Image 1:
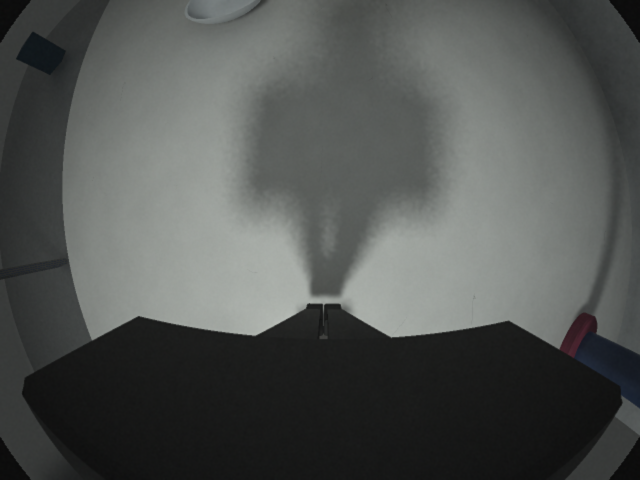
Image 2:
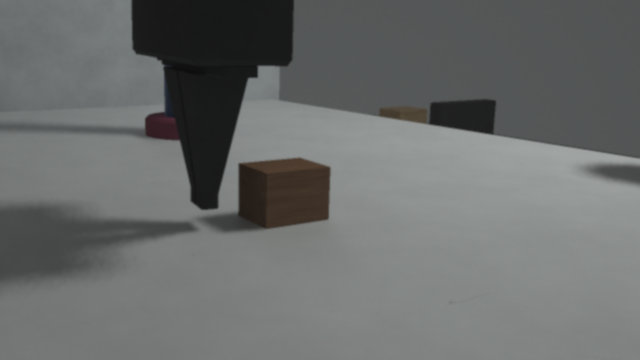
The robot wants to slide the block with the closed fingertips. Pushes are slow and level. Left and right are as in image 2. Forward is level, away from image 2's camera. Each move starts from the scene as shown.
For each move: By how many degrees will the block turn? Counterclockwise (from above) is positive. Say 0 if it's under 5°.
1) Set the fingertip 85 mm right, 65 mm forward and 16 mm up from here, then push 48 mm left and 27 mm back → 25
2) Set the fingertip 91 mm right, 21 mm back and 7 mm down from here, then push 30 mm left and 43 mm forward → 33
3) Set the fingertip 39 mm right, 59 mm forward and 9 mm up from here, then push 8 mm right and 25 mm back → -18
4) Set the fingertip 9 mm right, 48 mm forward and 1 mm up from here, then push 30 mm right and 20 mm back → 0
